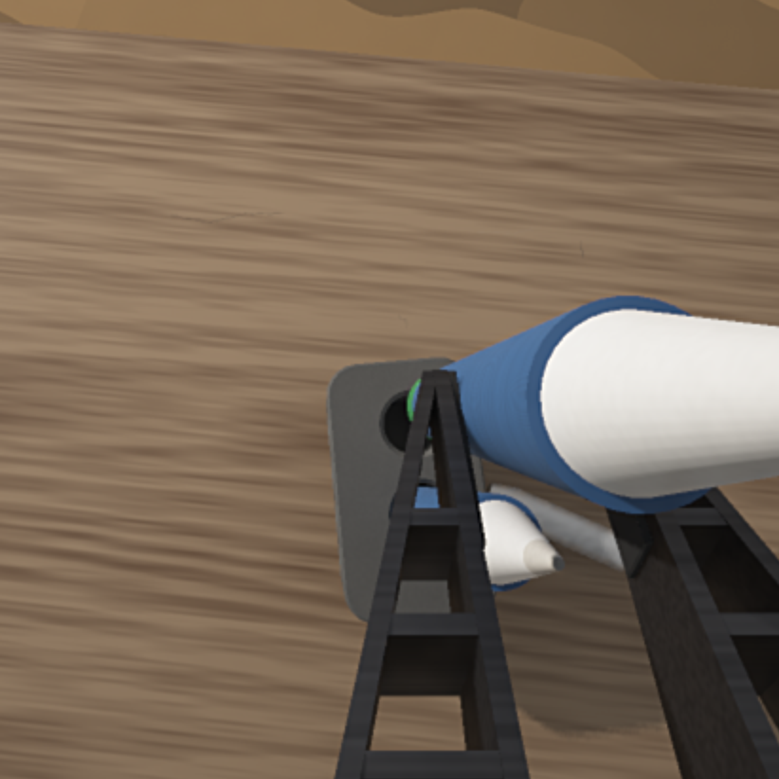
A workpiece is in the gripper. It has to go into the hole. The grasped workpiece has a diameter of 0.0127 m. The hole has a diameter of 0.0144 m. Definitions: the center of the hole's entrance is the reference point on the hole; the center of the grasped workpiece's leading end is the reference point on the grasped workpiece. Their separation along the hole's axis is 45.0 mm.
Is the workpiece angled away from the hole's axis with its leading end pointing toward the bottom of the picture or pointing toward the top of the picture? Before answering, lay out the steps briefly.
Leading end at [440, 406]
50 mm back along its center line: [487, 405]
If it were straight, that would be at [501, 369]
The difference has a component of 35.2 px toward the bottom of the picture
At about 8.14 px/mm, that's 35.2 / 8.14 = 4.3 mm
Its rear end leans asin(4.3 / 50) = 5° that way, so its leading end points toward the top of the picture
Final answer: up
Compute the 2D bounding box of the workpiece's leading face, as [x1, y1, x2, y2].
[412, 377, 469, 435]
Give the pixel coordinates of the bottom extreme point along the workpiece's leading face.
[441, 435]
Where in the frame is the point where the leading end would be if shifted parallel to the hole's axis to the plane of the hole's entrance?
[413, 422]
